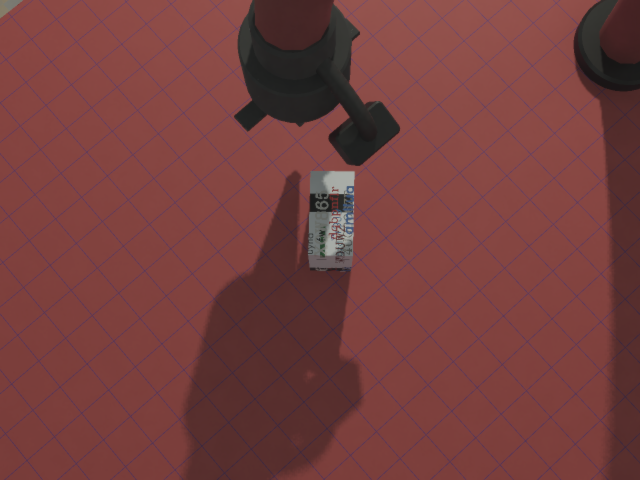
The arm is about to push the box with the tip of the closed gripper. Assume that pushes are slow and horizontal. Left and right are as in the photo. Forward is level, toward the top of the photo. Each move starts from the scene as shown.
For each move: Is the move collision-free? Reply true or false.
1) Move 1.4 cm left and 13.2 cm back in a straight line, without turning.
true
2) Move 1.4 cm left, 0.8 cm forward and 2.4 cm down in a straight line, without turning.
true
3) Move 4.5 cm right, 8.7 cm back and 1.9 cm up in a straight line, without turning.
false
